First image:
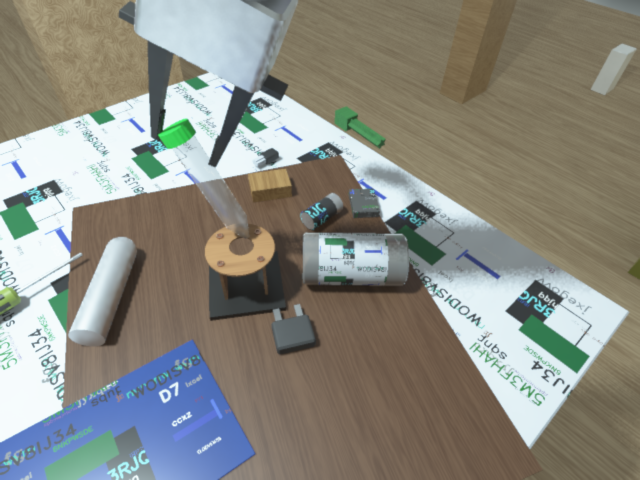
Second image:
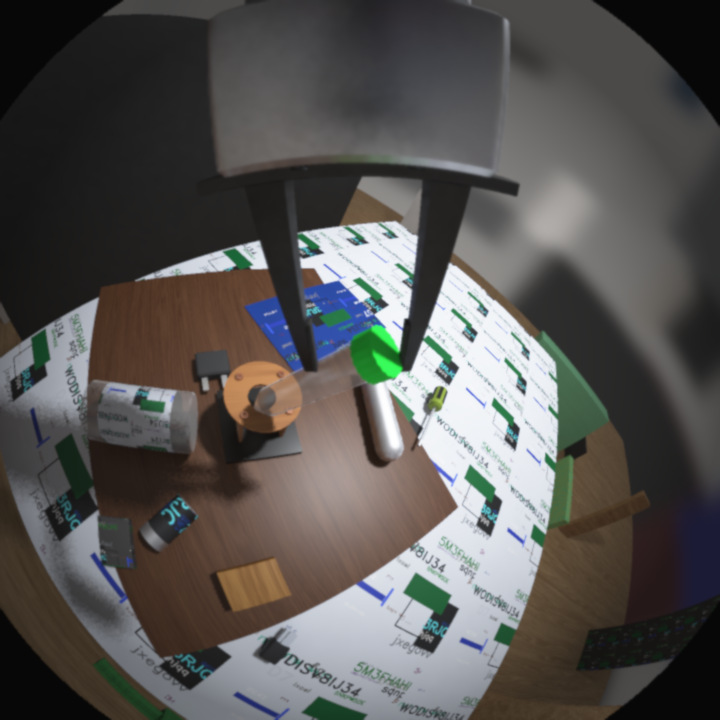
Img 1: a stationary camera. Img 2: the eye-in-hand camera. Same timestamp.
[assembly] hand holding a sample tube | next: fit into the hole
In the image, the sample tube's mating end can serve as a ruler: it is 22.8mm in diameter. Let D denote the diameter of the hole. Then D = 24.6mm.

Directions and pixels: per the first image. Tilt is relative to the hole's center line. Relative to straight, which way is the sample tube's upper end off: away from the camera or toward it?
Its upper end is off away from the camera.
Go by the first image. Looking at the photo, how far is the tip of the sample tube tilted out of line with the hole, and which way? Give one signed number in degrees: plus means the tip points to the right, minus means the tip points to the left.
22°
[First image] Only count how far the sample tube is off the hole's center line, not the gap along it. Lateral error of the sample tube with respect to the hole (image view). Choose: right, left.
Right
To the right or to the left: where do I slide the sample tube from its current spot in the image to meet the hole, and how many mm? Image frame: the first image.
To the left, 6.6 mm
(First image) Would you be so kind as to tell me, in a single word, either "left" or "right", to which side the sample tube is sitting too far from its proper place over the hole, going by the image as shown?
right
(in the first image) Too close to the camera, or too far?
Too far.
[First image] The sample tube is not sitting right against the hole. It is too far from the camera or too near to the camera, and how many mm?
Too far from the camera, by 9.6 mm.
